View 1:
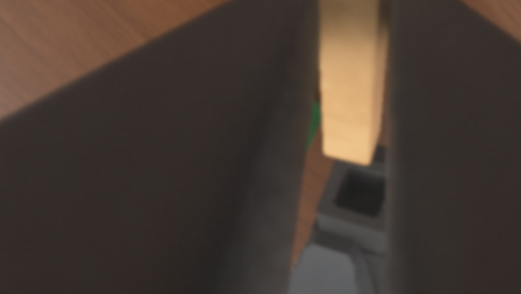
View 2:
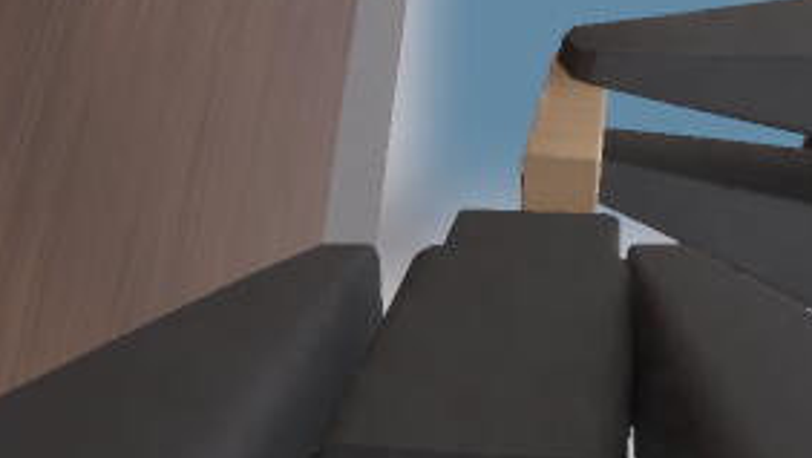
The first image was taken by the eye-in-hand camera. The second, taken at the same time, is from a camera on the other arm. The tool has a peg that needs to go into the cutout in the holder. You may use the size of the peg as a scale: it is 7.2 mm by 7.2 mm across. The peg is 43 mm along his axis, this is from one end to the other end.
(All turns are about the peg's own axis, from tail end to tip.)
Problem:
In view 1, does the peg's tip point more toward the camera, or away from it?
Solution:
away
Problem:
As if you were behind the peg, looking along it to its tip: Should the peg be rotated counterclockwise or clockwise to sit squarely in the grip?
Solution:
counterclockwise
